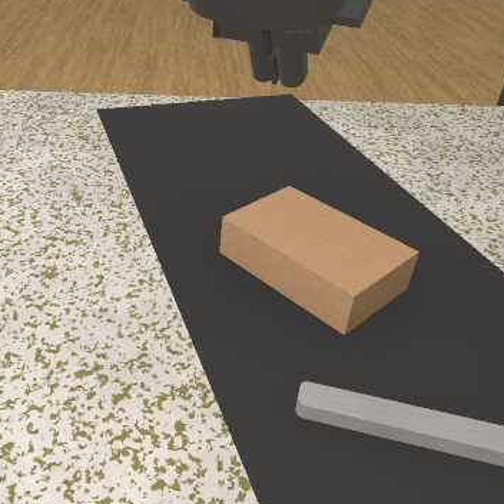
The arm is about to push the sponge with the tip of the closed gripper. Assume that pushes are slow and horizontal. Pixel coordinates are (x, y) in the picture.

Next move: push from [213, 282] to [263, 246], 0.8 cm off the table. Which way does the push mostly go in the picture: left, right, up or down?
right

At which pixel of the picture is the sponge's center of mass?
[313, 252]

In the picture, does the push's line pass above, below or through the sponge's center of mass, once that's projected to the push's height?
Above it

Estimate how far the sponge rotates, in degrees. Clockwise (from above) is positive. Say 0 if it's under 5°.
21
